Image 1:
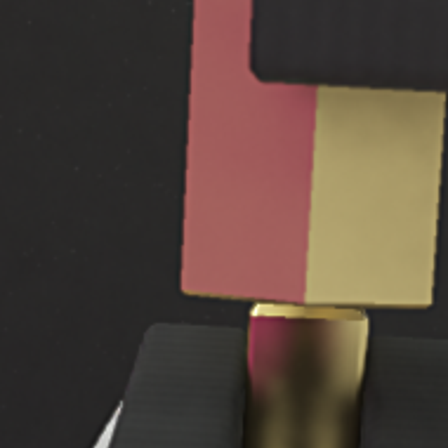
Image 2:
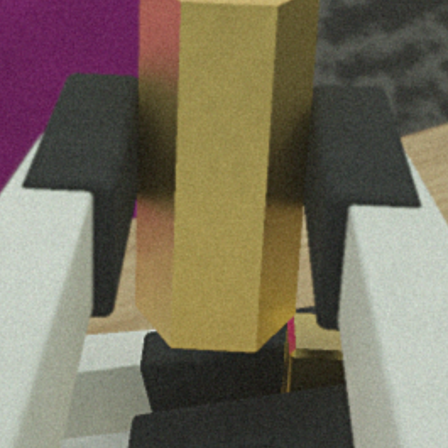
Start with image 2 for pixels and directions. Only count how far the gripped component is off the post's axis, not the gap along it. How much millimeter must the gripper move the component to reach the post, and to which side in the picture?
14.1 mm to the right
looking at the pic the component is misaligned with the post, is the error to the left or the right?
to the left
